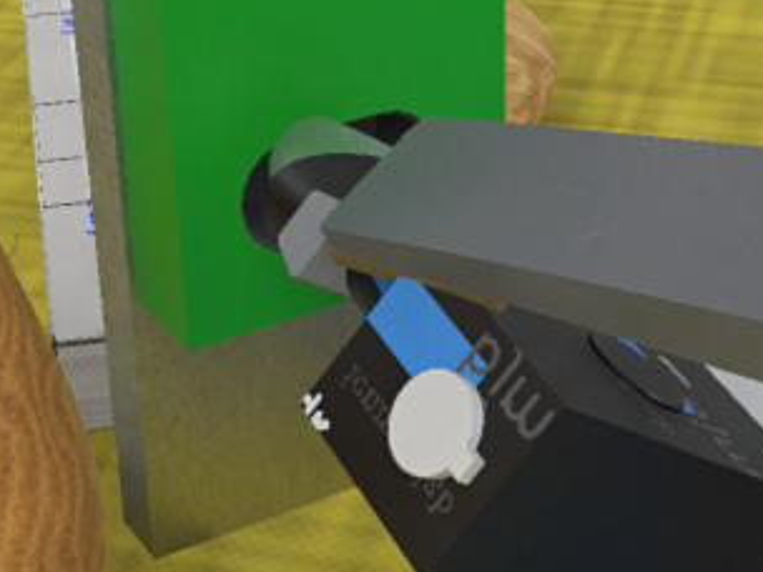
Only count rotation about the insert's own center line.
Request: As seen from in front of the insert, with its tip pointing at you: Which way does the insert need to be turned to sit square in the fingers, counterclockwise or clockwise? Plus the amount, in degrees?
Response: Counterclockwise, 26°
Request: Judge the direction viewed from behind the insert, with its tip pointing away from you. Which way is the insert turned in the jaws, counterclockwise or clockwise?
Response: Counterclockwise
